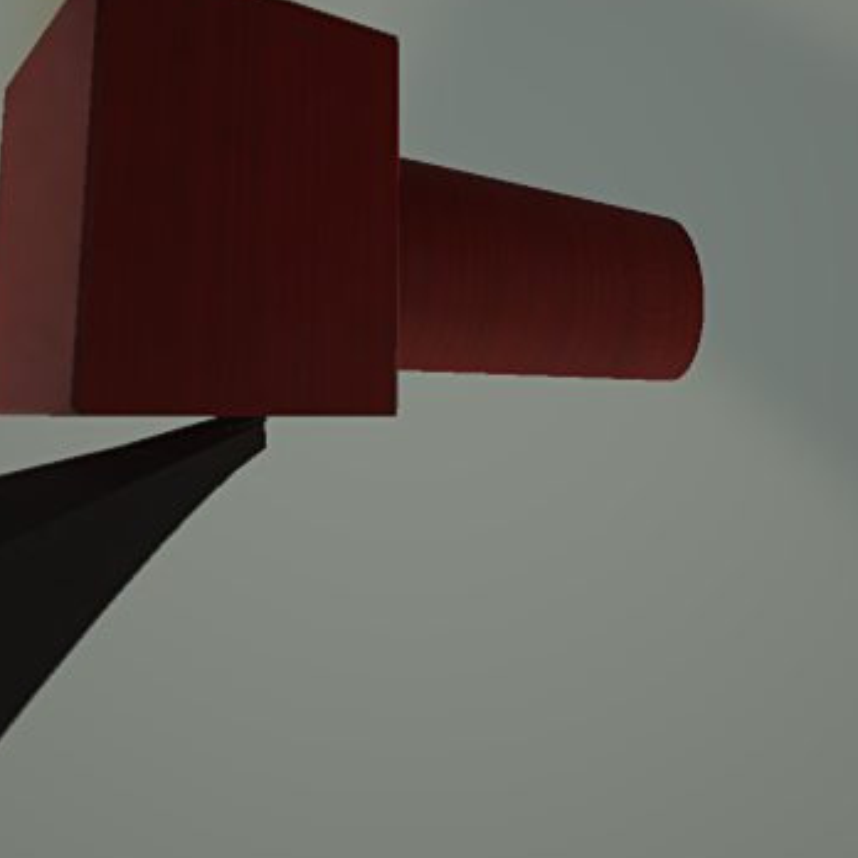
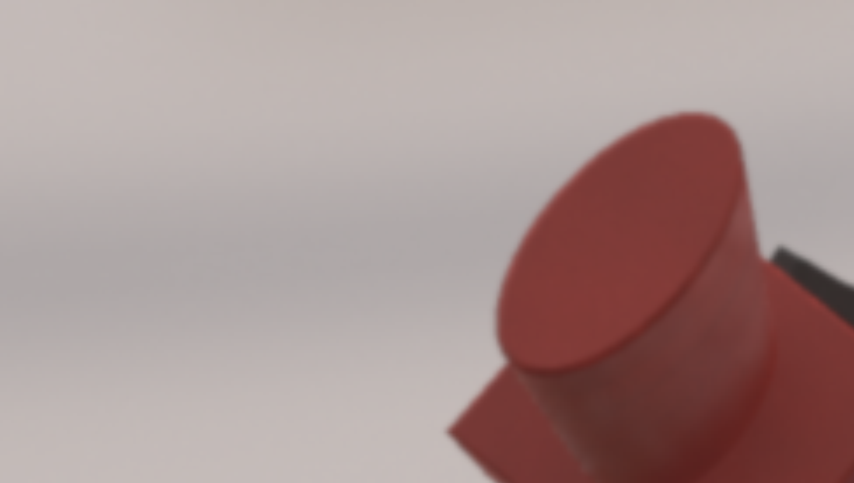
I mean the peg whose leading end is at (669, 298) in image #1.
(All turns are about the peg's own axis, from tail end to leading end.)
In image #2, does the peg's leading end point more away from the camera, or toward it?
Toward

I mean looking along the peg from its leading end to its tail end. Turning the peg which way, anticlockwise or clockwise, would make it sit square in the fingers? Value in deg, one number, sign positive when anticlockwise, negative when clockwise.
7

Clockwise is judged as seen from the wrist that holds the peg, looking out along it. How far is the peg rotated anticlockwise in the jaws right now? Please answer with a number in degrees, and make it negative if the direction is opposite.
7
